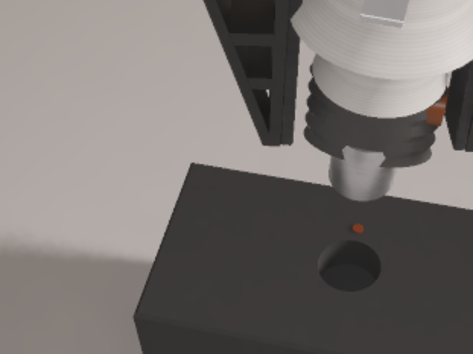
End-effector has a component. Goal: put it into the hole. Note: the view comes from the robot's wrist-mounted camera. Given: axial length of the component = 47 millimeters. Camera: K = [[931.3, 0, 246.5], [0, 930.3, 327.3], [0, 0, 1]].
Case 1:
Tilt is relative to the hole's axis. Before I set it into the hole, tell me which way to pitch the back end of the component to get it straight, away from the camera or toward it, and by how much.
Toward the camera by 2°
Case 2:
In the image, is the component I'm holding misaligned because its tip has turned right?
No
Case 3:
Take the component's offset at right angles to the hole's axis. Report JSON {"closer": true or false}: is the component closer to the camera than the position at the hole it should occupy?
{"closer": true}
